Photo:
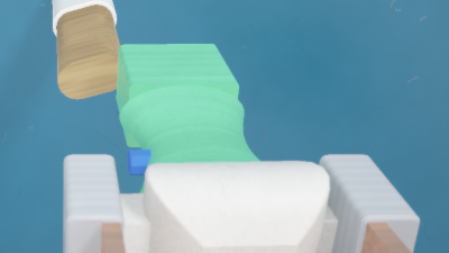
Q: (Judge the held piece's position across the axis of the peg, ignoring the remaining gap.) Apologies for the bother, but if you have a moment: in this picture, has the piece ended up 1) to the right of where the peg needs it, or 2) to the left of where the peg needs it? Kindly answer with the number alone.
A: 1
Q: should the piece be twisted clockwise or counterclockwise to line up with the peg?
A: counterclockwise
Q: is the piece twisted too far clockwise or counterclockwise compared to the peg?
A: clockwise
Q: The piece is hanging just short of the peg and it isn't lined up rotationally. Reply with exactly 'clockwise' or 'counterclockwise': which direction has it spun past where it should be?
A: clockwise
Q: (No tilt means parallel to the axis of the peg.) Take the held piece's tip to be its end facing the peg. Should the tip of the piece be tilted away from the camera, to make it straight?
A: Yes
